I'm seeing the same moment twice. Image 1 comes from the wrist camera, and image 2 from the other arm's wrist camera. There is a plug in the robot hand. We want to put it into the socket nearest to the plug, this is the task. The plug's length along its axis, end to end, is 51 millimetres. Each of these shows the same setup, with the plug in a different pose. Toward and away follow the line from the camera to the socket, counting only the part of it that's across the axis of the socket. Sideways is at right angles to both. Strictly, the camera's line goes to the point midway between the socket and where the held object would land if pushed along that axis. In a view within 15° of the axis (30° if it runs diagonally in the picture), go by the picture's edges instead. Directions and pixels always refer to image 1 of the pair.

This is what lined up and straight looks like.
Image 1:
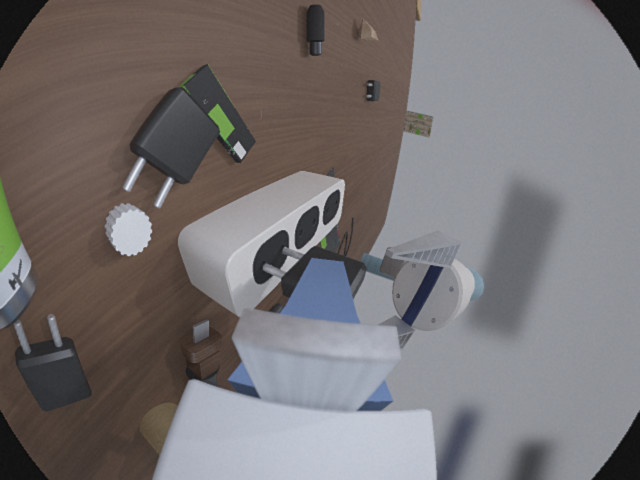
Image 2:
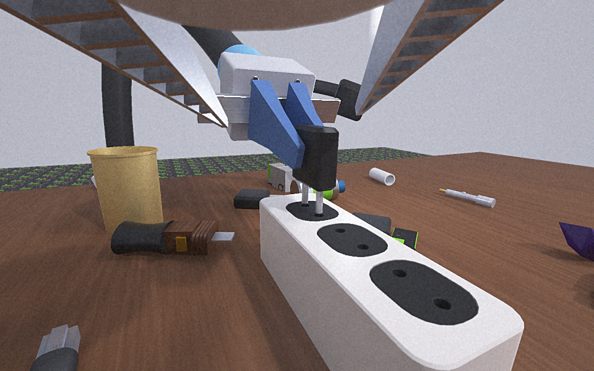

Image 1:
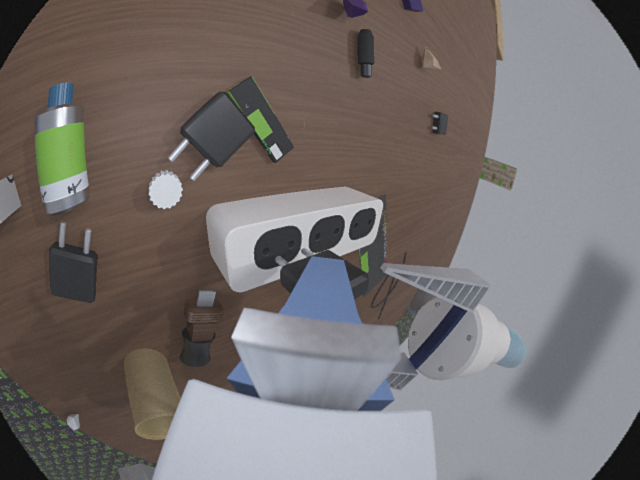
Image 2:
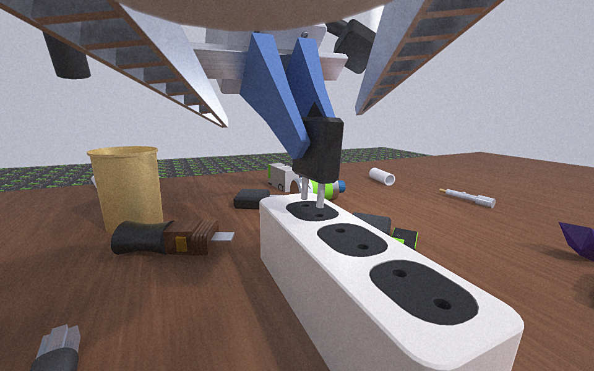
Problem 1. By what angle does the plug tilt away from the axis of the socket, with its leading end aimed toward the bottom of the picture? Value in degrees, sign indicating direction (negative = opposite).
+0.9
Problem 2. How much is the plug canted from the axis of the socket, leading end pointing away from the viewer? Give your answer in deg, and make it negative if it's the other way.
+4.0
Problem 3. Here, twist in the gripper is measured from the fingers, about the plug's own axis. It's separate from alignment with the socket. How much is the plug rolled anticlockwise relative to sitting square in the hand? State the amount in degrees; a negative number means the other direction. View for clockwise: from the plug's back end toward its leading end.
-2.9
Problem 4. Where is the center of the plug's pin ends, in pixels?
(290, 254)
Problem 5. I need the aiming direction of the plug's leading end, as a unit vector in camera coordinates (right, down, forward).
[-0.62, -0.37, 0.69]
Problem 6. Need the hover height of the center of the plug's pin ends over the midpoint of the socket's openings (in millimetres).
6.5
